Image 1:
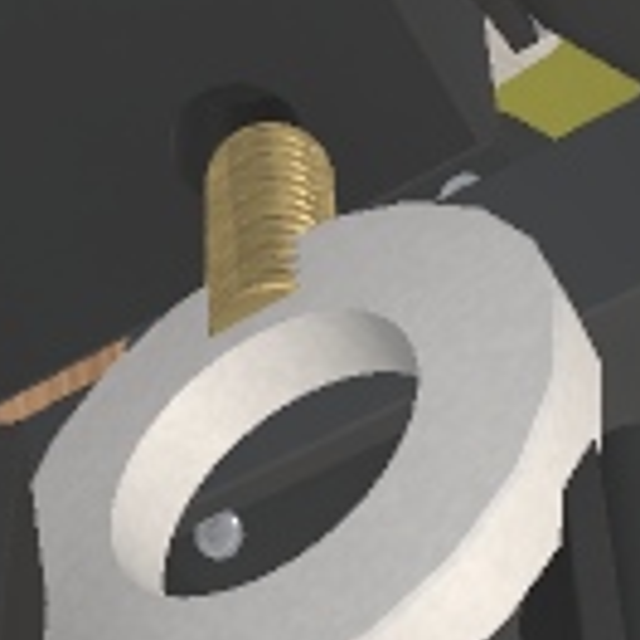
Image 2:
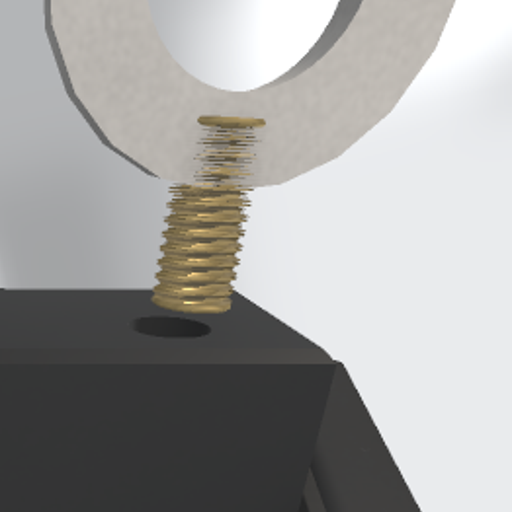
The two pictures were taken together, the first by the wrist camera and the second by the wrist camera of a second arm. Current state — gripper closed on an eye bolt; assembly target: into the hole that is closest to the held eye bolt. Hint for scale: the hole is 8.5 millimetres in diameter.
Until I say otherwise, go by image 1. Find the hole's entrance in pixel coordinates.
(237, 146)

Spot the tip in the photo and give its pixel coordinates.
(269, 178)

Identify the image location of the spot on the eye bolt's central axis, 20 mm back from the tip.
(279, 388)

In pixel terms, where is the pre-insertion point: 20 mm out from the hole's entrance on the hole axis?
(237, 362)

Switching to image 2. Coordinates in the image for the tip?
(190, 305)

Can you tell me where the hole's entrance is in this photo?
(169, 326)

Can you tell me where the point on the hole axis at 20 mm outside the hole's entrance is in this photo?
(200, 99)

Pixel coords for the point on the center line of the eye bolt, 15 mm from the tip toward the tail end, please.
(220, 132)

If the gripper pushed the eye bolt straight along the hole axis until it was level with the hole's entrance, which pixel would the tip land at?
(186, 330)

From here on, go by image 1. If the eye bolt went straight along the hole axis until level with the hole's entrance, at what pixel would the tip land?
(269, 154)

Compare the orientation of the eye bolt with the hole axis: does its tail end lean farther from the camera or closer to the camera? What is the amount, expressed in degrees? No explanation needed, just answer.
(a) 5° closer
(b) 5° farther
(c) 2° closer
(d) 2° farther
c

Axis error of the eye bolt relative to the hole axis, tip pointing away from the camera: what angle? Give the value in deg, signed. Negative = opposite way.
+2

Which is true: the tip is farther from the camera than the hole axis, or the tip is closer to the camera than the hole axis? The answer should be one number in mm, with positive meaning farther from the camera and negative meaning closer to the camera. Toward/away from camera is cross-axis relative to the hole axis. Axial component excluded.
+0.5

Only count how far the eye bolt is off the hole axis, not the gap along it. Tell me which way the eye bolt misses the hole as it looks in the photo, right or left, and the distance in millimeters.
Right, 1.9 millimeters

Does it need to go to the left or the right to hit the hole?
left
